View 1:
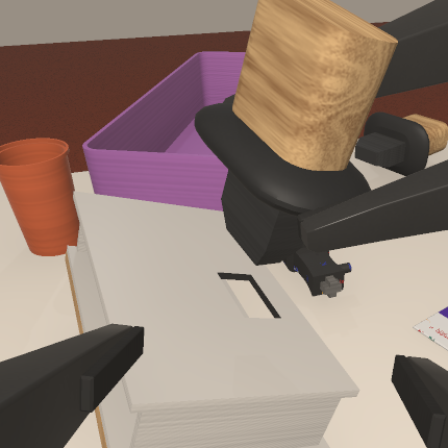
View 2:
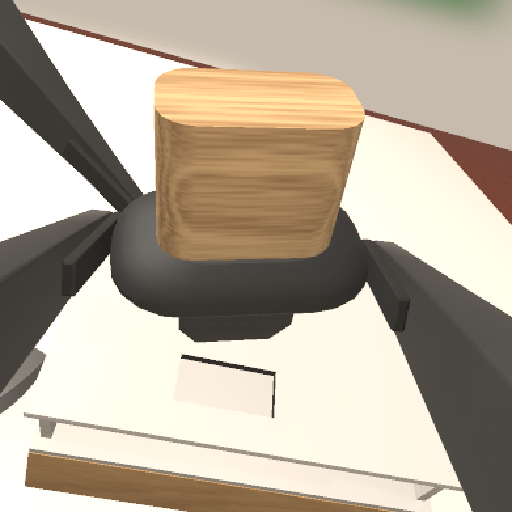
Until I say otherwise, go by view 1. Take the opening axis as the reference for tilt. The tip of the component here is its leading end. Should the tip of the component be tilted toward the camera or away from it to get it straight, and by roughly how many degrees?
Toward the camera, 9°
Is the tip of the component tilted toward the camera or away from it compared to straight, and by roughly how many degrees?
Away from the camera, 9°
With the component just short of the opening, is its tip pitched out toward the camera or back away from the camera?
Back away from the camera
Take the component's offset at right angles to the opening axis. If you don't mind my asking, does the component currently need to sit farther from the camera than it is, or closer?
farther
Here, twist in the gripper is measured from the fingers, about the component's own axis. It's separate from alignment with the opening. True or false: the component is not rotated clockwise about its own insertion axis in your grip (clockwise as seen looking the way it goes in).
True
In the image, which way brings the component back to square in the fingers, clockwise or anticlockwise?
clockwise
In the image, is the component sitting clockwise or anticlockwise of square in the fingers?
anticlockwise
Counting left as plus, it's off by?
3 mm
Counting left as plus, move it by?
-3 mm
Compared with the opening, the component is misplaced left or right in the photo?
Left
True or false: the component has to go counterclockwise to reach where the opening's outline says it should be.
False.
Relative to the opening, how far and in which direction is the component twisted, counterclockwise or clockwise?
It's twisted 11° counterclockwise.
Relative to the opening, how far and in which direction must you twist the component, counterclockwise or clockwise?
Twist it 11° clockwise.
